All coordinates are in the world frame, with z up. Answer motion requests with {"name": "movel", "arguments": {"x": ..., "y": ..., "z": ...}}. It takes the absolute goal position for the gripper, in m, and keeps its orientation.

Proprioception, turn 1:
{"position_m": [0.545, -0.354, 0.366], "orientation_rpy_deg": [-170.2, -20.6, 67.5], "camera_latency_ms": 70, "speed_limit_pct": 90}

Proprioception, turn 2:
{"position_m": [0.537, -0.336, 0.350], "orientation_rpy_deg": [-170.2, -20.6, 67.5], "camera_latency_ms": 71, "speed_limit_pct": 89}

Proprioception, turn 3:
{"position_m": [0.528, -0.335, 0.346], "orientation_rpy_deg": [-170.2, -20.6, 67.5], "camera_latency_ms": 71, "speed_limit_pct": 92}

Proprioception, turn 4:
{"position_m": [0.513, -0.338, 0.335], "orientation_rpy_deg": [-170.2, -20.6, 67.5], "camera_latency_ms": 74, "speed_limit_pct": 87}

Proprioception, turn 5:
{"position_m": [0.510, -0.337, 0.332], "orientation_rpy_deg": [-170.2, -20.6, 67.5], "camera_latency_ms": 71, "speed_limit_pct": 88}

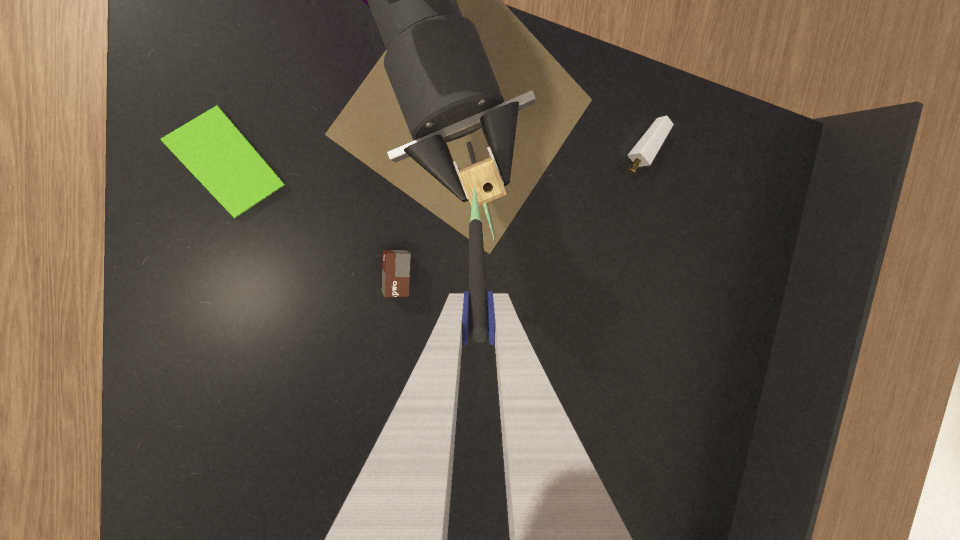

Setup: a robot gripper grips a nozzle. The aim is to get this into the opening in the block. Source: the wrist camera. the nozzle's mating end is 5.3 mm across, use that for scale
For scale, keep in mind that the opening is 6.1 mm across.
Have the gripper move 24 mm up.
{"name": "movel", "arguments": {"x": 0.510, "y": -0.337, "z": 0.356}}
